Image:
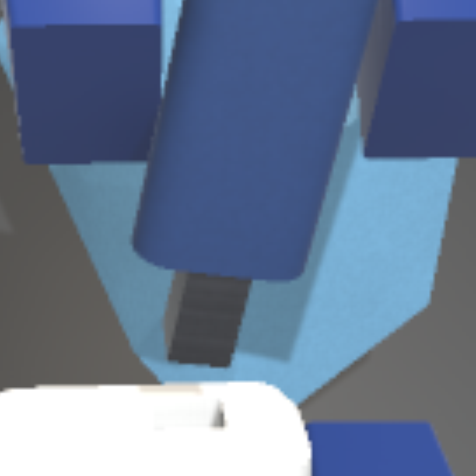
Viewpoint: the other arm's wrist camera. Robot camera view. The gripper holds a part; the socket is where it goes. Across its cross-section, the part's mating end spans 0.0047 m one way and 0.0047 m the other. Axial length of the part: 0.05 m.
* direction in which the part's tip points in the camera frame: [-0.18, 0.86, 0.49]

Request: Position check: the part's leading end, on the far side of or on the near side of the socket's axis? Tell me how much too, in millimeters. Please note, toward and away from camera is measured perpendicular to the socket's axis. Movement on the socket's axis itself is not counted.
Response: far side, 1 mm
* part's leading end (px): x=195, y=346

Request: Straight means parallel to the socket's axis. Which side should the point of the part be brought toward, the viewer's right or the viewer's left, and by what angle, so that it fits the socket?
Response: The viewer's right, 11.4°

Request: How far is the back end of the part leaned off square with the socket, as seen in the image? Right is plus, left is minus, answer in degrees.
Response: 11.4°
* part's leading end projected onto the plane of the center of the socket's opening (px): x=195, y=411

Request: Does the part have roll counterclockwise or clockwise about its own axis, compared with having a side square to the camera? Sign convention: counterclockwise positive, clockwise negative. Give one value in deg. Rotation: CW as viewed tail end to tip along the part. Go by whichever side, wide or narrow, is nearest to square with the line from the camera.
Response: +13.4
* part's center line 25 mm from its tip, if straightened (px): x=194, y=18
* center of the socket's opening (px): x=188, y=414

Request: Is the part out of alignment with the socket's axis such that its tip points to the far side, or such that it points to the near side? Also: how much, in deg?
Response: far side, 14.8 deg
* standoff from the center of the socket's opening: 5 mm
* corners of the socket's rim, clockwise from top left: x=150, y=400, x=220, y=398, x=226, y=427, x=154, y=429

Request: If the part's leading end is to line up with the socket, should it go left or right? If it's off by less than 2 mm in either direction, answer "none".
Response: none
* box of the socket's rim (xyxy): [150, 398, 226, 429]
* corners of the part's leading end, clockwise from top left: x=161, y=324, x=222, y=331, x=229, y=369, x=166, y=362
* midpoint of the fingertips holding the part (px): x=269, y=96
